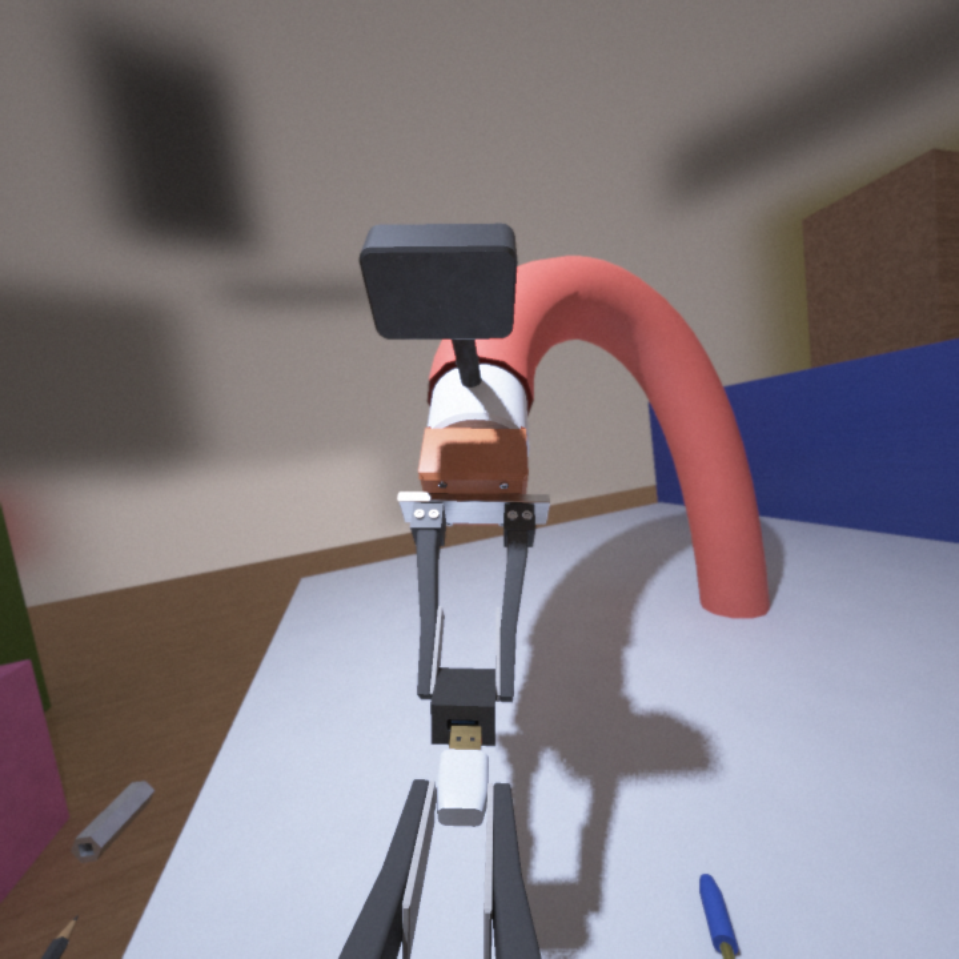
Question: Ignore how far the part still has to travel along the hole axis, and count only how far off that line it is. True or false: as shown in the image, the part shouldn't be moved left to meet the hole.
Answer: False

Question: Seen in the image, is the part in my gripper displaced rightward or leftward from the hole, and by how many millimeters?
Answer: Rightward, 1.6 mm

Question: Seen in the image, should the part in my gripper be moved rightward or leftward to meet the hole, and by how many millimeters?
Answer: Leftward, 1.6 mm

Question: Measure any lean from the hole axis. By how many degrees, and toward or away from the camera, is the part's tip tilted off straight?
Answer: 9 degrees, toward the camera.
